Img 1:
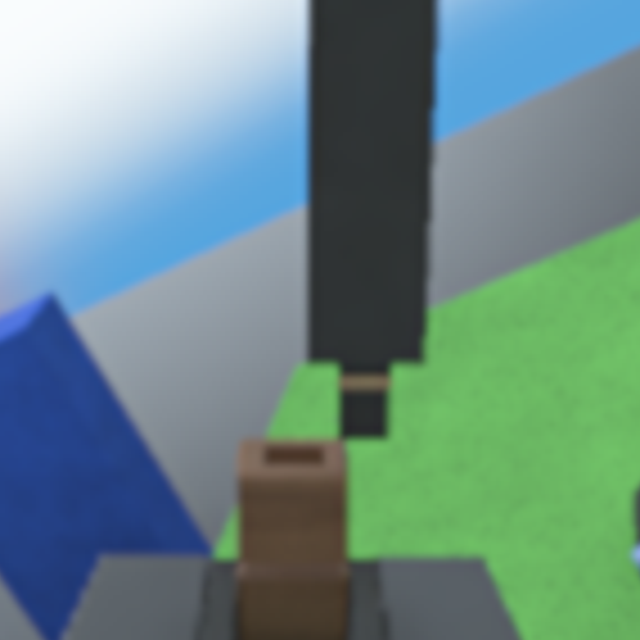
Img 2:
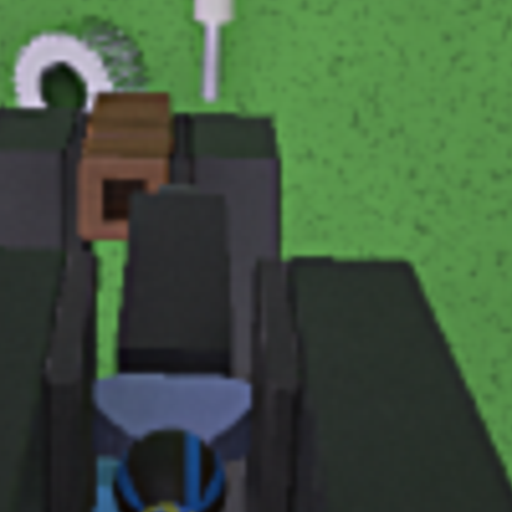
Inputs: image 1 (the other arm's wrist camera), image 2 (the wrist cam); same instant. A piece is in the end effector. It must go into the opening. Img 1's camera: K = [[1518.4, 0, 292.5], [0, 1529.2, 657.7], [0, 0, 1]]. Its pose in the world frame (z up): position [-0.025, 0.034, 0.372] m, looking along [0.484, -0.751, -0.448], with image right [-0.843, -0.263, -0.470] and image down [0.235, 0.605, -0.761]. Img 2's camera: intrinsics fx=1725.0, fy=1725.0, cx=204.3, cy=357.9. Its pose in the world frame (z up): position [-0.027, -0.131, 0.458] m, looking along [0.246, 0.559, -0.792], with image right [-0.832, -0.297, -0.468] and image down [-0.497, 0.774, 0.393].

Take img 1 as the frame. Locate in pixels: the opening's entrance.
[292, 454]
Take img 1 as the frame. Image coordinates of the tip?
[362, 432]
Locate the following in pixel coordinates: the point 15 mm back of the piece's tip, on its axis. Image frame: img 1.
[367, 208]
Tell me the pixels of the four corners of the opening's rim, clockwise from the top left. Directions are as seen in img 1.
[264, 445], [321, 445], [322, 463], [263, 463]
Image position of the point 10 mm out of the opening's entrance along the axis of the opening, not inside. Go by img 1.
[292, 310]
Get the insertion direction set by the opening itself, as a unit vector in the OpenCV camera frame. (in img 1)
[0.00, 0.89, 0.45]
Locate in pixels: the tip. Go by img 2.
[178, 203]
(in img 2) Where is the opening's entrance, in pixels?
[124, 201]
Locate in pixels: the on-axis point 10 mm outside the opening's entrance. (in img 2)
[119, 239]
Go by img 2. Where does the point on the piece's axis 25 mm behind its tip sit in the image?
[175, 310]
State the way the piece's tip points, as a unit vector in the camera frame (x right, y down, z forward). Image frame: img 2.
[0.00, -0.40, 0.92]
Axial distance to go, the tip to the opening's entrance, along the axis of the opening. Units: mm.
1.4 mm
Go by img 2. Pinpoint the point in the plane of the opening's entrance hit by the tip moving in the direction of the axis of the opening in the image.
[178, 198]
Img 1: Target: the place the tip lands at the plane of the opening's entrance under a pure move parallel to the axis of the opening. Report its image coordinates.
[362, 452]
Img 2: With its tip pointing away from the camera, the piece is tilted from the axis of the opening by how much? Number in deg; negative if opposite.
0
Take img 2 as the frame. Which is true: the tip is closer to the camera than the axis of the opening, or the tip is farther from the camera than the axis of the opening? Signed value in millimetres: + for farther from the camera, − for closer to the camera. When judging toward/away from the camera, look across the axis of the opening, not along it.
-0.7
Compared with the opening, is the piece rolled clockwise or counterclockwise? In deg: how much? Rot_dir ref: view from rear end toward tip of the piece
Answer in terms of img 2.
Can't tell exactly from this view: probably between 11 degrees clockwise and 21 degrees counterclockwise. A closer look or another angle would help.
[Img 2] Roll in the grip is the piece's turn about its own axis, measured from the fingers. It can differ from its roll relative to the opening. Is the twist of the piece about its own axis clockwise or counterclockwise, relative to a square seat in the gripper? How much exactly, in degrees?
Unclear from this view: somewhere between 21 degrees clockwise and 11 degrees counterclockwise. A closer look or another angle would help.
